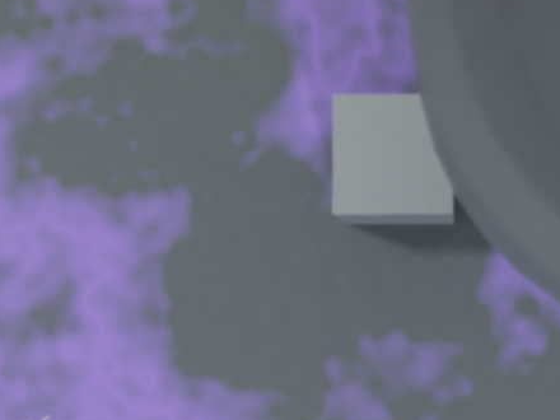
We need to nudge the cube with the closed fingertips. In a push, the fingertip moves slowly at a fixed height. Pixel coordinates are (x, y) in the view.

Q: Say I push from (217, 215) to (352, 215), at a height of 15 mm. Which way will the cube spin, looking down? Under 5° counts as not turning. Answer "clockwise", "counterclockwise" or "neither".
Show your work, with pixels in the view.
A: In the view, it goes mostly right.
The center of mass is at (396, 162).
The push's line passes below the center of mass.
Pushing right, below the center of mass, turns it counterclockwise.
Answer: counterclockwise
